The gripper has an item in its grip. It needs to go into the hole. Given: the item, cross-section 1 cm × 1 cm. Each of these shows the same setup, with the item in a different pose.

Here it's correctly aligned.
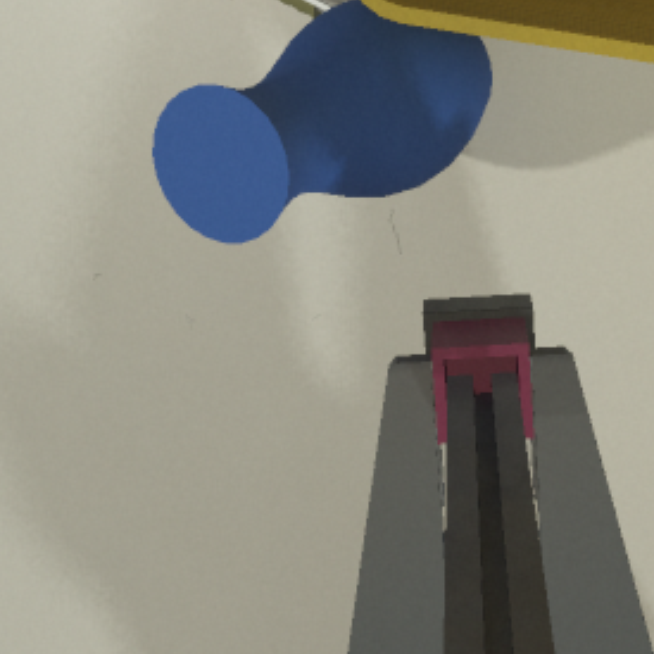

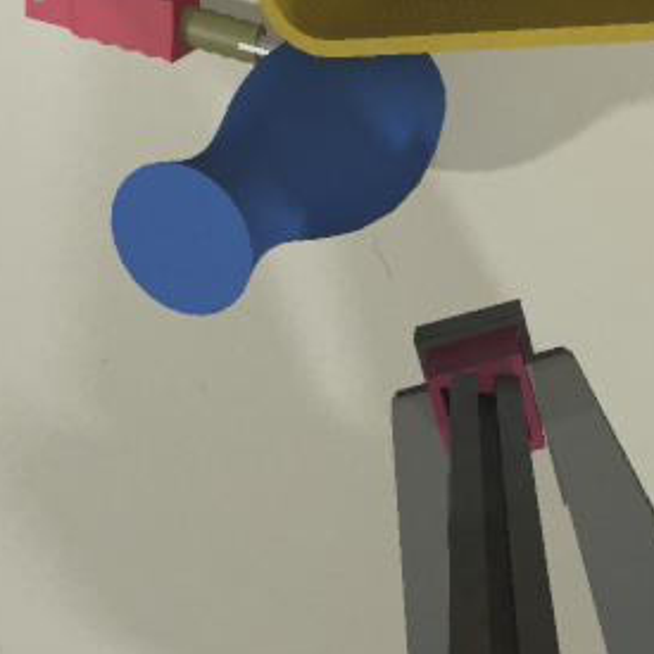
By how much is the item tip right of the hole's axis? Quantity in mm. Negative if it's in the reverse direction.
0
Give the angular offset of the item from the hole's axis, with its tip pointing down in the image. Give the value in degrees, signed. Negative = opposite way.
0.5
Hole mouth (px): (486, 414)

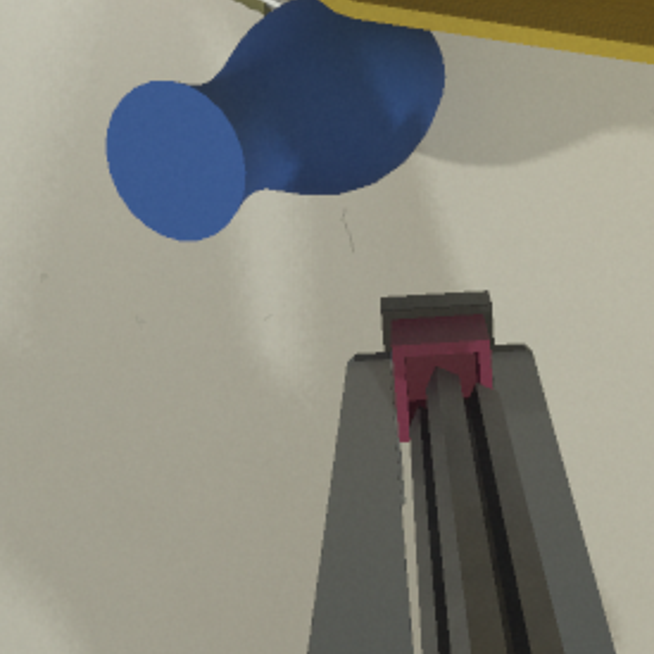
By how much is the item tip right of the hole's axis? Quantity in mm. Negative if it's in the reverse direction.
1
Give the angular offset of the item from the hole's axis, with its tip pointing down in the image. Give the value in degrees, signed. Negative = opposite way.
0.0
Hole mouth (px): (444, 391)
